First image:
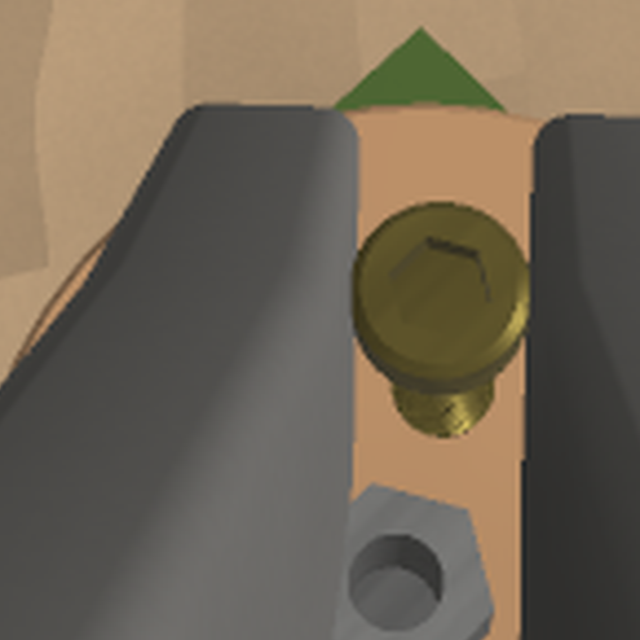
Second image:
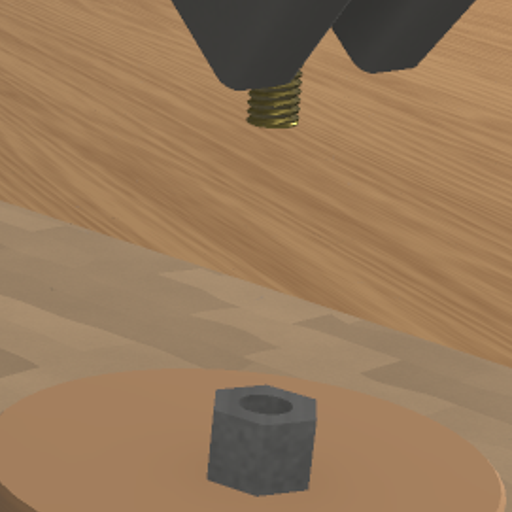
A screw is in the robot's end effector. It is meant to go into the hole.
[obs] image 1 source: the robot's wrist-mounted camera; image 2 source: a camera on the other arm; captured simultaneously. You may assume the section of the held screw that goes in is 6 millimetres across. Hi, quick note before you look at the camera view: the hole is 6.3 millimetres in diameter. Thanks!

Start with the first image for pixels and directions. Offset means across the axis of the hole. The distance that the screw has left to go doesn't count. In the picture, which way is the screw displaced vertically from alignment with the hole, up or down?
Up
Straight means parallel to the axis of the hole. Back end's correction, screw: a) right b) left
a
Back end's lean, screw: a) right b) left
b
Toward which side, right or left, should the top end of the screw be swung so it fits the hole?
right
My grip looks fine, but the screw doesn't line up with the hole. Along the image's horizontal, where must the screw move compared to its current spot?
To the left of it.
